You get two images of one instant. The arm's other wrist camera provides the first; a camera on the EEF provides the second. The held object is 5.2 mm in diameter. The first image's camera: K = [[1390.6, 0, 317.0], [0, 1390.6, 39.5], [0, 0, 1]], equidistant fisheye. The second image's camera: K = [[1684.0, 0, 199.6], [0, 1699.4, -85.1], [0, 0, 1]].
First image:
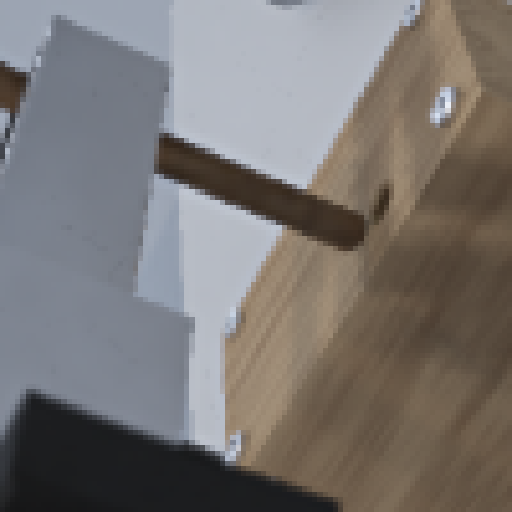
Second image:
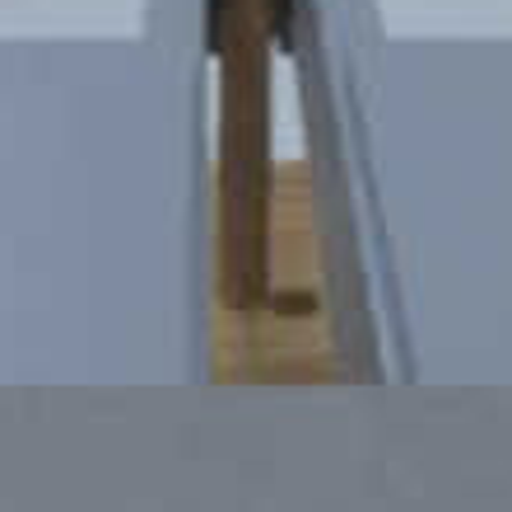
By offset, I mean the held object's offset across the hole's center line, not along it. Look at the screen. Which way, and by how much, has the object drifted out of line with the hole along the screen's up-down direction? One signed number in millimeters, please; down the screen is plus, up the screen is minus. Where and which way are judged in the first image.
+5 mm

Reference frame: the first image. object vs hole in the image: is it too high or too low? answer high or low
low

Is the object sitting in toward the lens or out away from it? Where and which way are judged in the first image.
out
